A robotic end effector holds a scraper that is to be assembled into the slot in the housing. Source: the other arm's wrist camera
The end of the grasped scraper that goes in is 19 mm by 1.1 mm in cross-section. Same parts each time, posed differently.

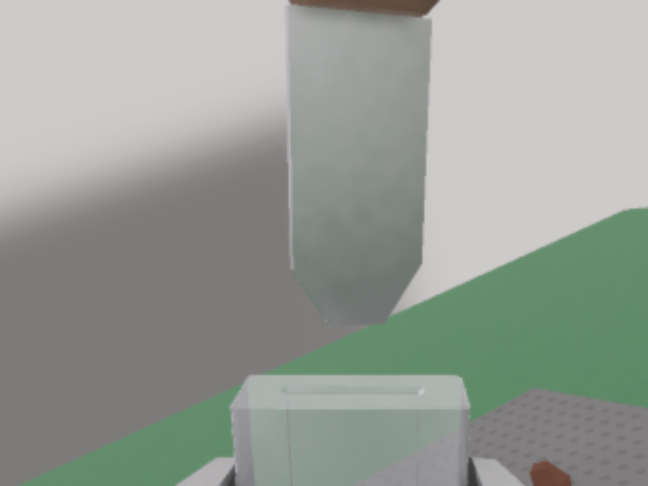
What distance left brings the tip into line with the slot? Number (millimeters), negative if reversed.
+0.9
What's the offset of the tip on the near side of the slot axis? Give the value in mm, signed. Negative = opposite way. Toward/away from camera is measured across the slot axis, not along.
+6.1
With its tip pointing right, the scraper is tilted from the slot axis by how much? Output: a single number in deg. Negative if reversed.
-1.4

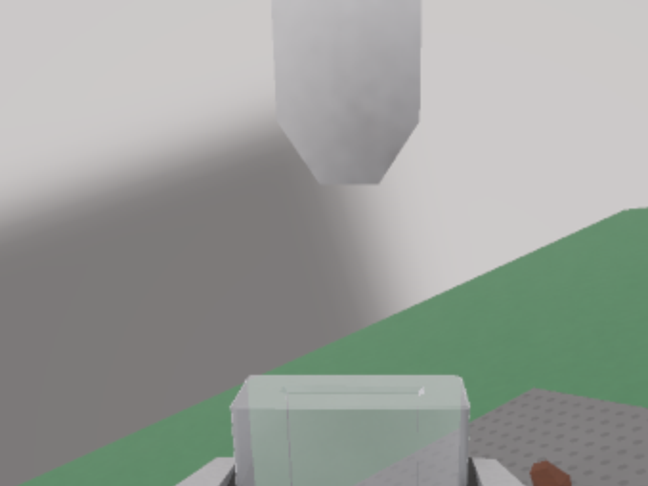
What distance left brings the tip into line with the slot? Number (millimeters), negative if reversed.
0.0
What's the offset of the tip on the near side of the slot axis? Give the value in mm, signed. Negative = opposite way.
0.0
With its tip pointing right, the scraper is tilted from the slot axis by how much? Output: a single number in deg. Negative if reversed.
0.0

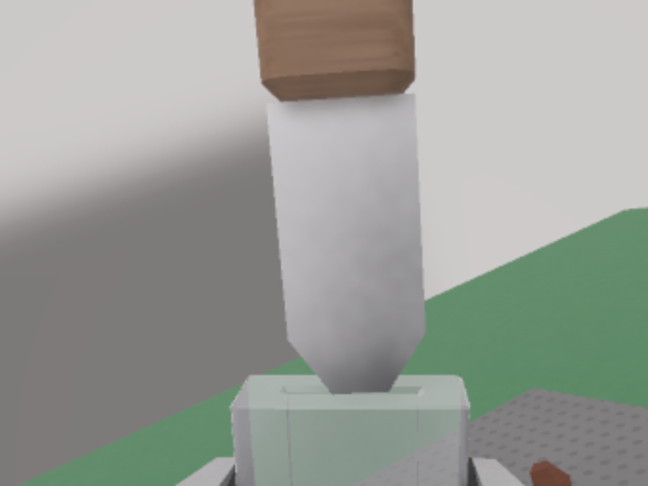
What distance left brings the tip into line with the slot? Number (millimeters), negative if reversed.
+1.2
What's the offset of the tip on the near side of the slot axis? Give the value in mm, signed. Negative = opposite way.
+8.0
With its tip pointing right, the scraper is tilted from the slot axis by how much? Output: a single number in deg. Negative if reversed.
+3.2

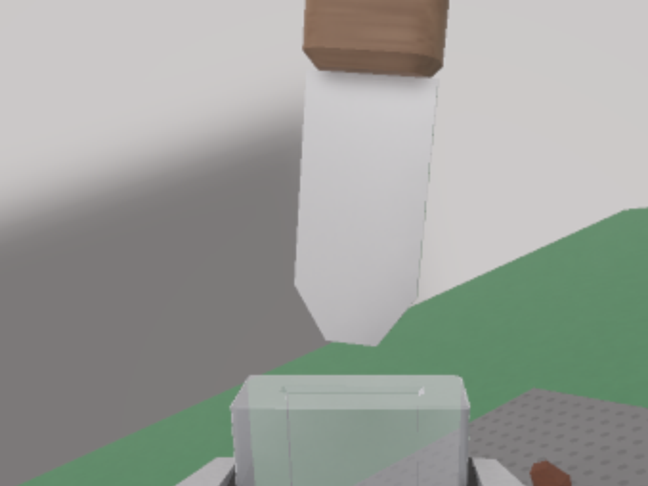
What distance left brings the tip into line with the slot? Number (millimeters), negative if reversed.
-0.1
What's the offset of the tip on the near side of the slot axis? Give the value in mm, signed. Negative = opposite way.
-6.1
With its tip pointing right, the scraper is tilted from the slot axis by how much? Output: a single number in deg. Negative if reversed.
-5.3

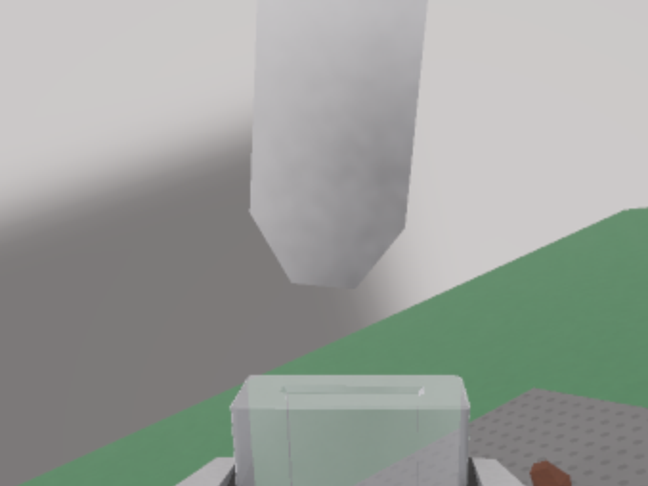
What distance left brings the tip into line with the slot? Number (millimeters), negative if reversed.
-3.7
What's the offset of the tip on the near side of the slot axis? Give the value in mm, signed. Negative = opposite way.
+13.7
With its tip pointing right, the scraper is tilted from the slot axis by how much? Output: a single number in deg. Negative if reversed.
-5.5

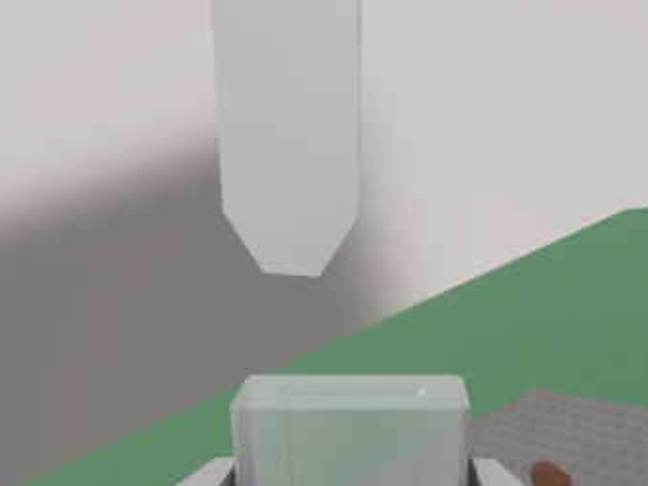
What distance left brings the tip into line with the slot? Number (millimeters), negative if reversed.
-8.3
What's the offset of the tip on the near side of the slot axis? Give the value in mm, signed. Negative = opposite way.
+2.3
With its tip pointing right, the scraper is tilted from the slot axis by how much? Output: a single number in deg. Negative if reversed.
-1.1

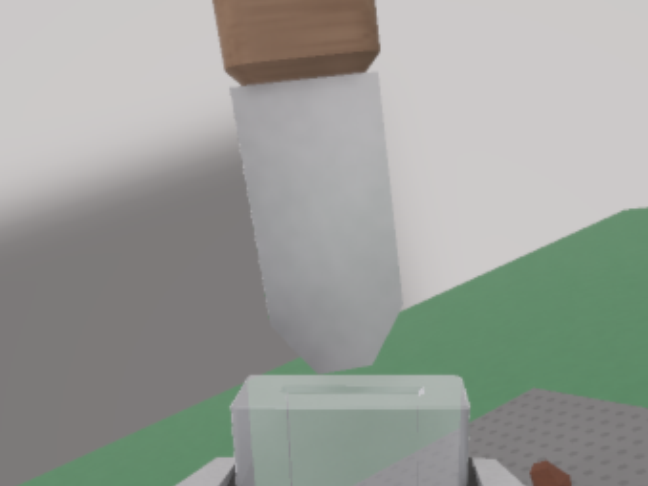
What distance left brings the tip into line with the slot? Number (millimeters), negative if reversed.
-1.1
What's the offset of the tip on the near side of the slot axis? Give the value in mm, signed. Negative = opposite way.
+3.5
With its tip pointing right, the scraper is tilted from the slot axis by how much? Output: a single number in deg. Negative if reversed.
+6.6

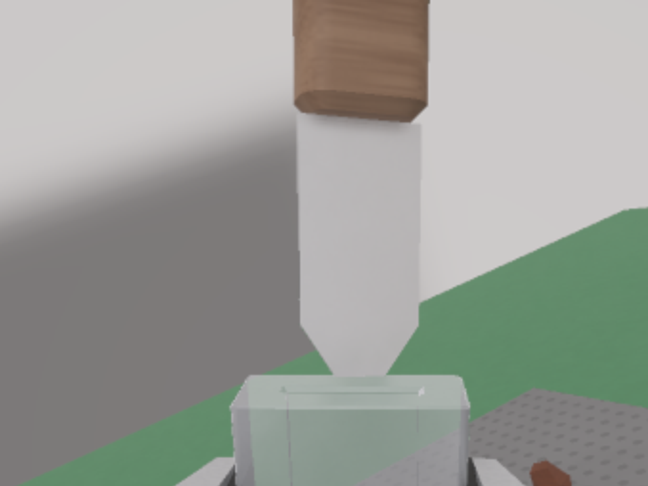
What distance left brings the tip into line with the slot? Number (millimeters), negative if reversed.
+1.1
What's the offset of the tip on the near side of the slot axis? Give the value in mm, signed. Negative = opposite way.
-5.3
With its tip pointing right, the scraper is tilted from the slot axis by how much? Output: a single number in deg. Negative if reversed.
-0.9
